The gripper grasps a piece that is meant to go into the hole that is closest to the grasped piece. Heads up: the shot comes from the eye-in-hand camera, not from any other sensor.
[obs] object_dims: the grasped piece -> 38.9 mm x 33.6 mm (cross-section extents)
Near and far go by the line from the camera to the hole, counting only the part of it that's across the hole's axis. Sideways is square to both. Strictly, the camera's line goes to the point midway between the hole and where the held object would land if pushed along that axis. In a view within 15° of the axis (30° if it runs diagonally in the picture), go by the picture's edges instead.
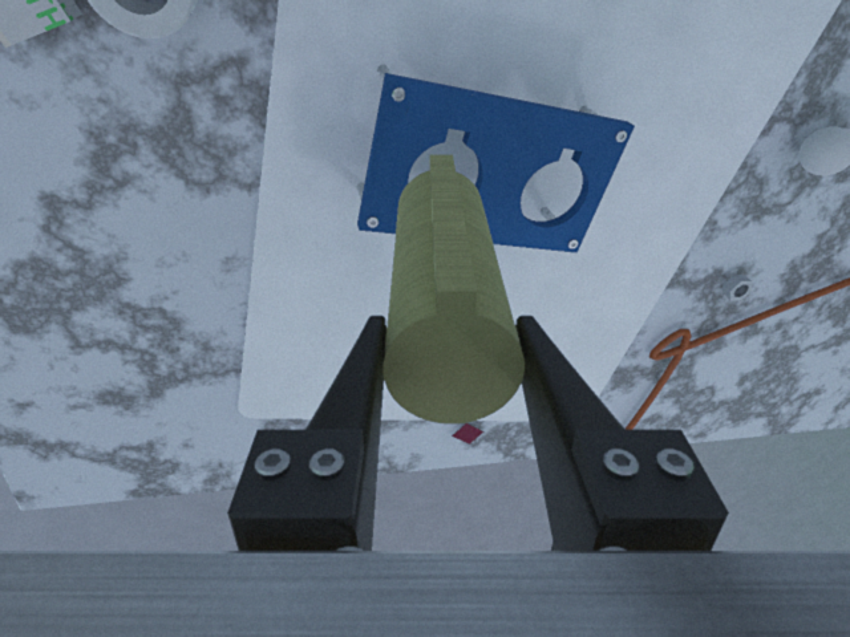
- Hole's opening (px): (446, 180)
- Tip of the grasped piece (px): (440, 210)
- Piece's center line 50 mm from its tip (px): (444, 268)
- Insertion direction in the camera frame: [-0.22, -0.60, 0.77]
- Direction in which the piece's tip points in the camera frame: [0.00, -0.53, 0.85]
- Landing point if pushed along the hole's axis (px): (421, 177)

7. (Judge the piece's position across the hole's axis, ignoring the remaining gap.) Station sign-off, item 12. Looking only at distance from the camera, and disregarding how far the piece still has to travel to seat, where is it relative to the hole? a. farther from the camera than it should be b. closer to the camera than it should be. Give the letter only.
b

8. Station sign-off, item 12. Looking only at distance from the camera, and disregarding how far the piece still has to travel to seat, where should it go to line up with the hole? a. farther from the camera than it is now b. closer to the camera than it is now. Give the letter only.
a

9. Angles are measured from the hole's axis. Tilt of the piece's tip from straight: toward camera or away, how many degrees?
Away, 11°

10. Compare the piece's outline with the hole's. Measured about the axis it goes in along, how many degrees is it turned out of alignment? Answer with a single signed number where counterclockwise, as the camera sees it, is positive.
+13 degrees

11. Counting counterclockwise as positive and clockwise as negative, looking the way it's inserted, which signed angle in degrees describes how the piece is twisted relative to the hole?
13°

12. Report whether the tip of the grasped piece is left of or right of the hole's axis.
Left
